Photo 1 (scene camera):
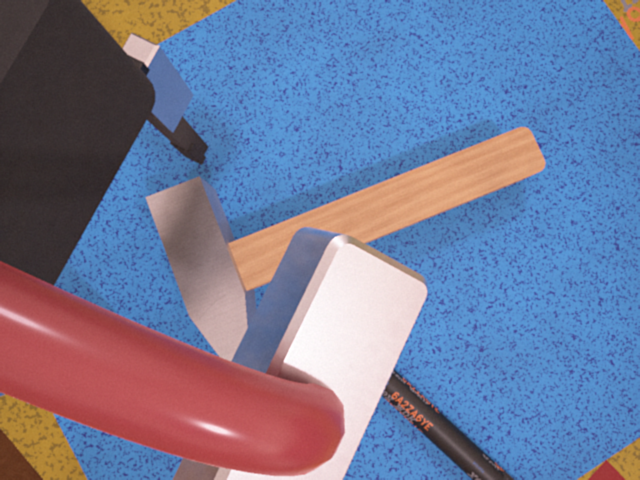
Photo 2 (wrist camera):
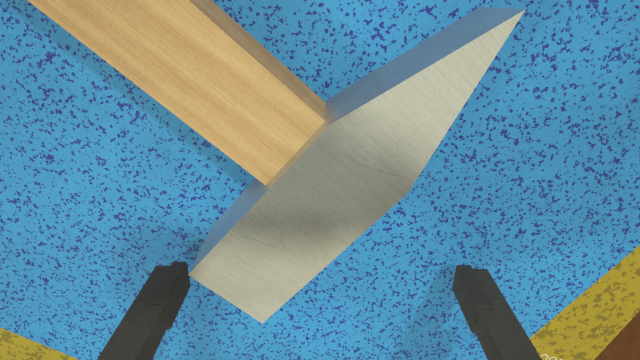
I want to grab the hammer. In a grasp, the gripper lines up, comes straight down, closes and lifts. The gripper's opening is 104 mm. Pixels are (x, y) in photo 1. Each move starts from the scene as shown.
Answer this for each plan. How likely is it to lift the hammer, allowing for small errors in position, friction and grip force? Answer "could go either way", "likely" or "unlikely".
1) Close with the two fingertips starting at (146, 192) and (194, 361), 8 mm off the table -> unlikely
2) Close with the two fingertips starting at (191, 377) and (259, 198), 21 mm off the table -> could go either way
